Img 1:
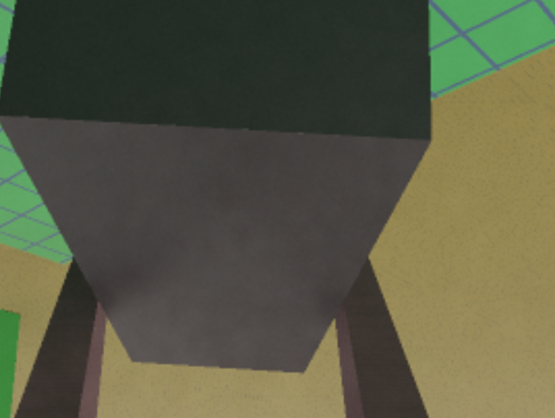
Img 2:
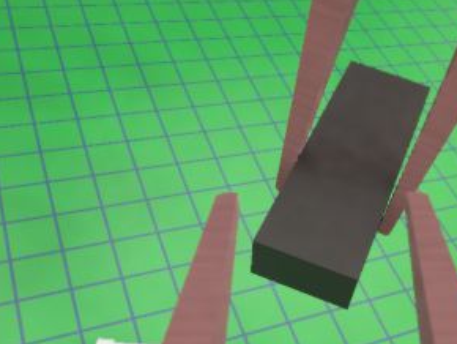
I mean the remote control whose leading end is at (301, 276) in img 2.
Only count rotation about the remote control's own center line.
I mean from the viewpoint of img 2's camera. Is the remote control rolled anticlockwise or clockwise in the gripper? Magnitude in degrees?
anticlockwise, 4°
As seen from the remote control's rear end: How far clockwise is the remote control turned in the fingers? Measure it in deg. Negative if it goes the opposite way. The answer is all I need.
4
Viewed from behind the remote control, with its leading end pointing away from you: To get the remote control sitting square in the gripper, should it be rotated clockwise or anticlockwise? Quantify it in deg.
anticlockwise, 4°
